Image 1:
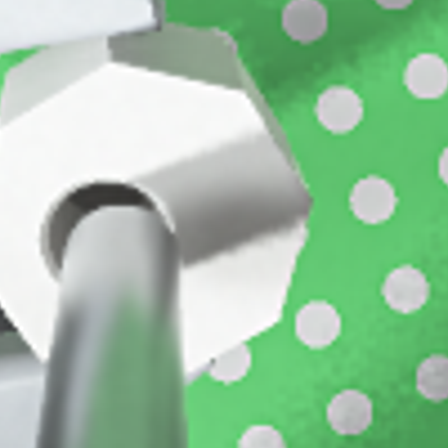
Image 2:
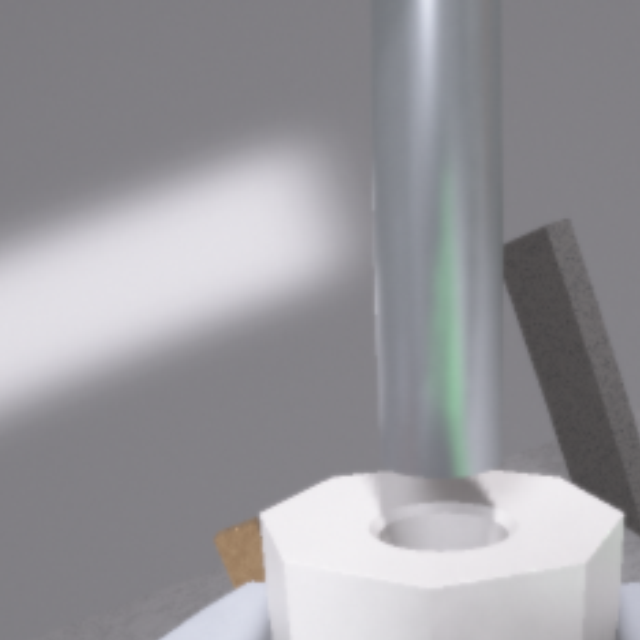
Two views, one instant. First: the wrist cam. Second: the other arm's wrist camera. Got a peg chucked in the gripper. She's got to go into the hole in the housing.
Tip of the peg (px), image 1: (122, 259)
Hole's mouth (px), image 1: (107, 240)
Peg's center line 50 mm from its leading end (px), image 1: (113, 417)
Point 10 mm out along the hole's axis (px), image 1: (107, 264)
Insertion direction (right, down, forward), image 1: [-0.05, -0.42, 0.91]
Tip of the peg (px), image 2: (442, 459)
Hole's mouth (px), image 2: (443, 525)
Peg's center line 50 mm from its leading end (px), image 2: (436, 105)
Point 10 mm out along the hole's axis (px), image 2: (442, 458)
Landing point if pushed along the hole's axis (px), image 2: (443, 519)
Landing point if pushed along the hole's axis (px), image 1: (121, 237)
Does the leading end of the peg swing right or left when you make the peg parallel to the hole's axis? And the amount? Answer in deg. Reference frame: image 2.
Left, 0.5°
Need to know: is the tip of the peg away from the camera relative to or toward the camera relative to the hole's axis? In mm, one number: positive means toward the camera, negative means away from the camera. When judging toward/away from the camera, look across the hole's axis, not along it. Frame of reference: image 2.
-2
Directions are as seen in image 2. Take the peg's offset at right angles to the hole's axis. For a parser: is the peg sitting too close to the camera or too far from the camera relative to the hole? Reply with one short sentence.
It is too far from the camera.
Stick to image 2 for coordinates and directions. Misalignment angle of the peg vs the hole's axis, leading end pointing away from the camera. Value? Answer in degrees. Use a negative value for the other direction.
2.2
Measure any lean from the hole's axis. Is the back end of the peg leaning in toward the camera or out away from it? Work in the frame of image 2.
toward
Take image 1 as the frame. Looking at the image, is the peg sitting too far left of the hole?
No
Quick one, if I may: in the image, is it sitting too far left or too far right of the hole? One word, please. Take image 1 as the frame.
right
